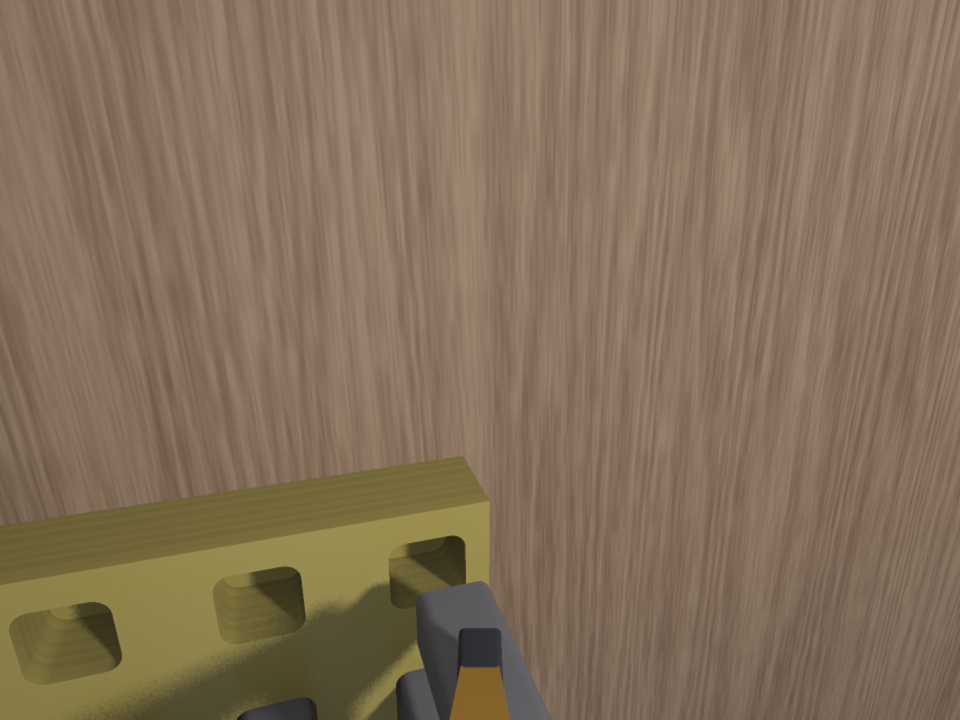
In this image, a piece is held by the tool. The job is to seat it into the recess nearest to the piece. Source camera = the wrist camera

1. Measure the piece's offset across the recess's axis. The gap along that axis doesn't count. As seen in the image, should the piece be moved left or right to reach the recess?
Left
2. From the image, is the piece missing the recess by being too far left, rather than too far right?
No
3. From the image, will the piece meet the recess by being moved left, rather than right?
Yes
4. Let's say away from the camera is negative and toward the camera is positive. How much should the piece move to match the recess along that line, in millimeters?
+0.9 mm
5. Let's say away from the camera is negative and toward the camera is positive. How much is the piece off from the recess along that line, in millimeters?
-0.9 mm
